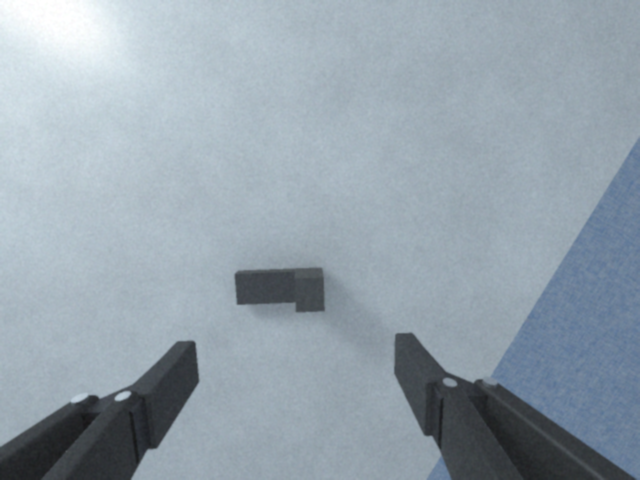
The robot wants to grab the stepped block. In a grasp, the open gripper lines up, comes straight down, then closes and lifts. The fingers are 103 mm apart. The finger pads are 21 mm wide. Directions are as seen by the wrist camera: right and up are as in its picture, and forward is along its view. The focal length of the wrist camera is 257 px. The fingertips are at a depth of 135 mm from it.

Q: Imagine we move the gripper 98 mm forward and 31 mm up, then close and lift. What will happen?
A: It's held firmly, and lifts cleanly.

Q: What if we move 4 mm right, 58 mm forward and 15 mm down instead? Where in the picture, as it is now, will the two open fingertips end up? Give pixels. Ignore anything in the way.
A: (240, 345) and (377, 340)

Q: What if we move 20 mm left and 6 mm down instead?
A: (160, 373) and (357, 365)
